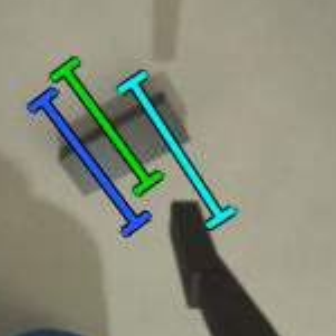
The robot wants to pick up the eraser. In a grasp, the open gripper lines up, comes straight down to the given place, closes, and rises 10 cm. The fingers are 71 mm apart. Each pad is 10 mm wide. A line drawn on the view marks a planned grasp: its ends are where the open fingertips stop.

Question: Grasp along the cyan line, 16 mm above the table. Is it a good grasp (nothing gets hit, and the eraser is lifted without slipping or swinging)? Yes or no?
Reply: No
